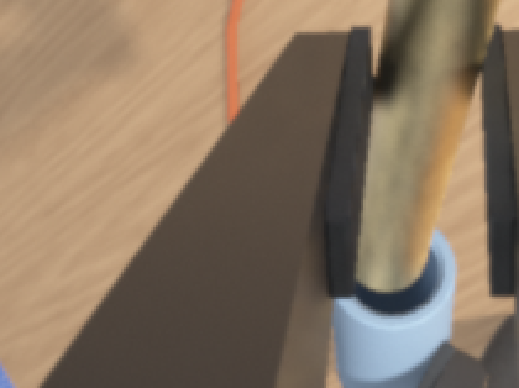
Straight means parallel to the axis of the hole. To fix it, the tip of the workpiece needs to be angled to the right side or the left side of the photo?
It needs to be angled to the right side.
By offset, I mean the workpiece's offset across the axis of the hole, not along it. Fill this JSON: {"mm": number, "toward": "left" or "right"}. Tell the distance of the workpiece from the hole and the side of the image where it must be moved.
{"mm": 0.9, "toward": "right"}
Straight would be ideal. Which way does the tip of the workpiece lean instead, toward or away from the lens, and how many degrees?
Away from the lens, 2°
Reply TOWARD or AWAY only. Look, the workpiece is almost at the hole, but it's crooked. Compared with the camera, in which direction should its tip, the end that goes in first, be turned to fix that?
TOWARD
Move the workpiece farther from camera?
Yes
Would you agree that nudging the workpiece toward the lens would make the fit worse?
Yes
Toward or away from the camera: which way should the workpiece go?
Away from the camera
